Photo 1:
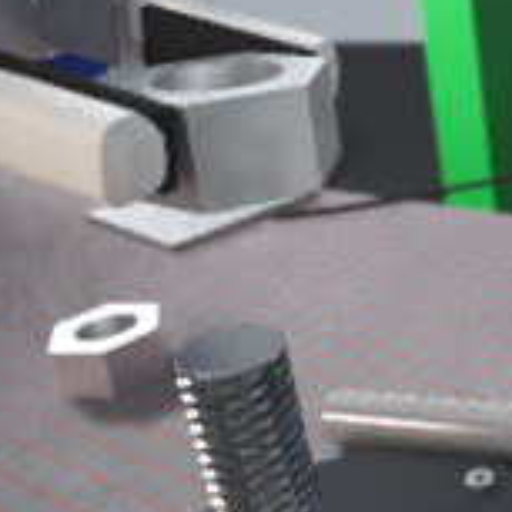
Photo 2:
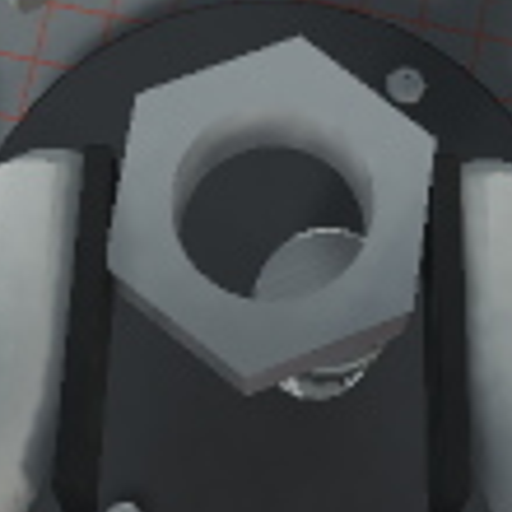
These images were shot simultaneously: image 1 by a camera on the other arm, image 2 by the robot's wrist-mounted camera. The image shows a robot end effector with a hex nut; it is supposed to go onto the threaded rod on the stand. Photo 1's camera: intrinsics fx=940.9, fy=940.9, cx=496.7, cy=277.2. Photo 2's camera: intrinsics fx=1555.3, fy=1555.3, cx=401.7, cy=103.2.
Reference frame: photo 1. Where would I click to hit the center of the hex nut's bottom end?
(236, 176)
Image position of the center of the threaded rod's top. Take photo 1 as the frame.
(229, 346)
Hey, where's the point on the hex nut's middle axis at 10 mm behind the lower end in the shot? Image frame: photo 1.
(223, 103)
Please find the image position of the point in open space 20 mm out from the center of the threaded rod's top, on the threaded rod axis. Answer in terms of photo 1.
(195, 213)
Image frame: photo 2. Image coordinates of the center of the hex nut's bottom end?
(273, 235)
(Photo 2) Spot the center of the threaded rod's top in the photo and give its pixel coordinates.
(328, 299)
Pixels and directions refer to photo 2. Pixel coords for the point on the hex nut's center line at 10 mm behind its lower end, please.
(273, 210)
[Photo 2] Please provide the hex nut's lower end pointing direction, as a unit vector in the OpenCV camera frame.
[-0.08, 0.29, 0.95]
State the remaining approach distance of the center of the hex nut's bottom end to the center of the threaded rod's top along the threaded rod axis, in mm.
23.2 mm
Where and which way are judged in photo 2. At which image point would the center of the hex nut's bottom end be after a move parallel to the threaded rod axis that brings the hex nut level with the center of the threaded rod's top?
(272, 269)
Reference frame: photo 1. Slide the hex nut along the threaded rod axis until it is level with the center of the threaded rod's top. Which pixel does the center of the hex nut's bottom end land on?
(272, 329)
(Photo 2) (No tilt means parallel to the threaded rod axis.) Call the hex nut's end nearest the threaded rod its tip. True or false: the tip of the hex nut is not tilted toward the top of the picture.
True
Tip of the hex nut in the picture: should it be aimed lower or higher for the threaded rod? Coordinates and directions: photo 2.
higher
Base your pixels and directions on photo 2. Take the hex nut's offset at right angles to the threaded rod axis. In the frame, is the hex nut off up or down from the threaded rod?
up
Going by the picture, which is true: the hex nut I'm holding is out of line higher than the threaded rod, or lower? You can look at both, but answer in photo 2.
higher
